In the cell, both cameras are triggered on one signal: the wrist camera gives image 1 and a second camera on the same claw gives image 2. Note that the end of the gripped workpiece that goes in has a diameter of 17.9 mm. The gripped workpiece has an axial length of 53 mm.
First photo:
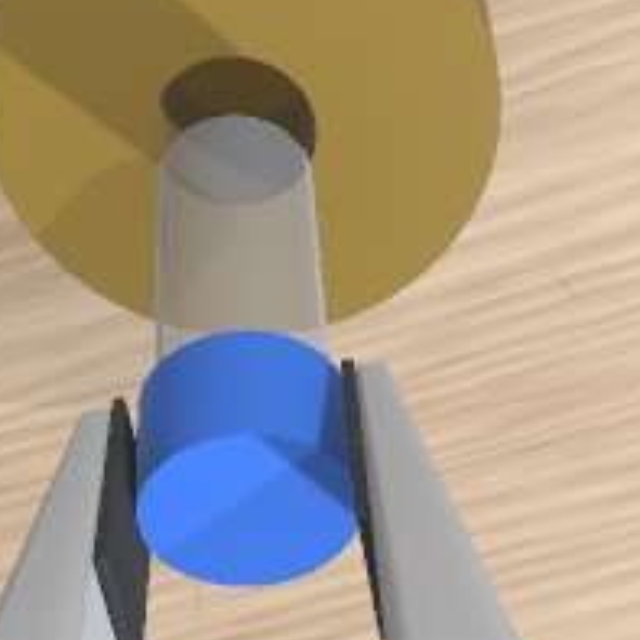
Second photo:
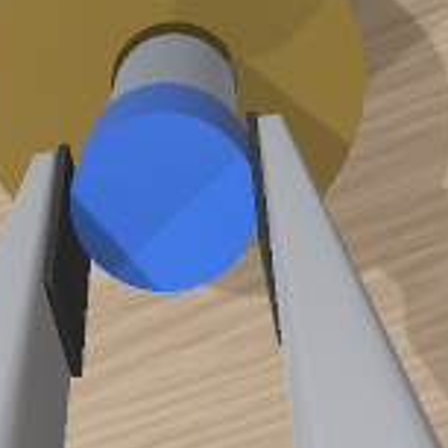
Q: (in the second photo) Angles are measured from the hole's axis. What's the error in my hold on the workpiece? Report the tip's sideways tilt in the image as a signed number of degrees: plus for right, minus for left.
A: 3°

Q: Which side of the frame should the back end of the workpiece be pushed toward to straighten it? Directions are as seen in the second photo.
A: Right

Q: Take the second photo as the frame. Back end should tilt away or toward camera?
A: away

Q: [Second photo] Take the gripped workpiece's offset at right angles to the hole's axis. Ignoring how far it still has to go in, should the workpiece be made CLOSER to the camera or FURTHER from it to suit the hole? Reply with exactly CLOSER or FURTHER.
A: FURTHER

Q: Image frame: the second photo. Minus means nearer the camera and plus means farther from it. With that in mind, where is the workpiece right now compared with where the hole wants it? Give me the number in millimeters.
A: -1.5 mm

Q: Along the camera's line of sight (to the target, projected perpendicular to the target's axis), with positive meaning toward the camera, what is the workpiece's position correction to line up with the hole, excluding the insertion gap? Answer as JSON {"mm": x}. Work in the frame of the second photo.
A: {"mm": -1.5}
